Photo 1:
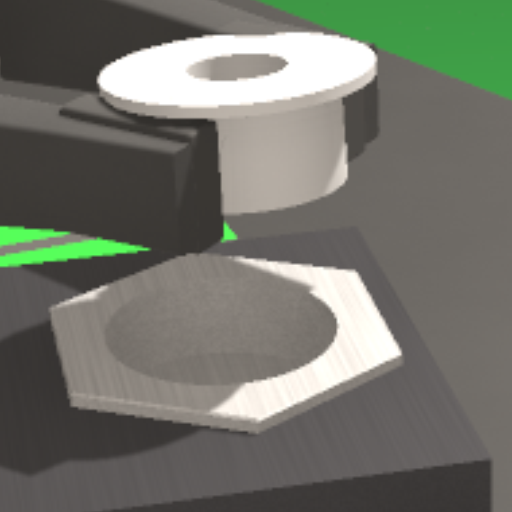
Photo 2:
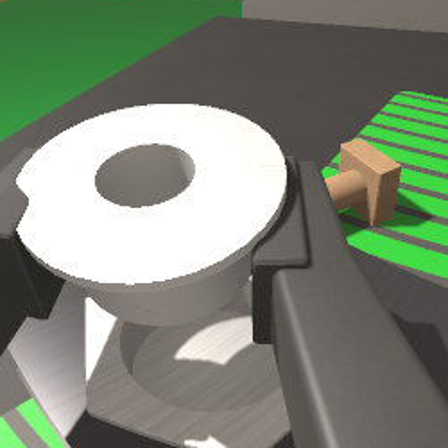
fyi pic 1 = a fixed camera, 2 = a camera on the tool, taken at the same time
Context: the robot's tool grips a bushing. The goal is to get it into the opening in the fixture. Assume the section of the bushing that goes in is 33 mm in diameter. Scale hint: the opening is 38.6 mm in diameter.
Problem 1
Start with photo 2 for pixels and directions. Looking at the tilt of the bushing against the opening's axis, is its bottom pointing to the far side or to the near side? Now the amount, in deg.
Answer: 5 deg to the far side

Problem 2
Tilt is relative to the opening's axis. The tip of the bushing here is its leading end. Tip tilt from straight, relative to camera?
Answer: 5° away from the camera.

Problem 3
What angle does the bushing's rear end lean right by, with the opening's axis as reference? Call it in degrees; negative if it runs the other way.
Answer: -4

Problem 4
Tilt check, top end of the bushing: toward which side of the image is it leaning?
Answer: Left

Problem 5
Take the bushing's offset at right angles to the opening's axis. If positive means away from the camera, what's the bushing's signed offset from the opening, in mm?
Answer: +3 mm

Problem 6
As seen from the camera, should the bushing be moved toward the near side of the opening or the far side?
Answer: near

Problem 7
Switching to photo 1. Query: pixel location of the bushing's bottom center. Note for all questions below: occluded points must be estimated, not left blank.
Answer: (246, 180)

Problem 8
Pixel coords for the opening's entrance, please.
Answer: (221, 328)

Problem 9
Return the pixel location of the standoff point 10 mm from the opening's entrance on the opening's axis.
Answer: (218, 274)

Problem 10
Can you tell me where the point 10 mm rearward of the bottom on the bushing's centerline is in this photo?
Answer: (241, 121)

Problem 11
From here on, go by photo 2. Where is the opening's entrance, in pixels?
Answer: (210, 335)

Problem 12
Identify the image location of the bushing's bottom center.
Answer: (165, 252)

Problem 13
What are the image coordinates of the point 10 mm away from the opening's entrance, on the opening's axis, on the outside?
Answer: (207, 308)

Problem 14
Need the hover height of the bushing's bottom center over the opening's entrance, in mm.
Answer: 24

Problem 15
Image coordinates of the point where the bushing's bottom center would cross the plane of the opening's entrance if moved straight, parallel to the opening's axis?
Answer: (179, 328)

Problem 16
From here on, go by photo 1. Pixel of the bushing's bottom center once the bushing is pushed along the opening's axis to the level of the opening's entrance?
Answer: (251, 314)

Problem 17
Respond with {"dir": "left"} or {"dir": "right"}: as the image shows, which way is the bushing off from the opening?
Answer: {"dir": "right"}

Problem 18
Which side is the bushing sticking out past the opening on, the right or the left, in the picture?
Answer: right
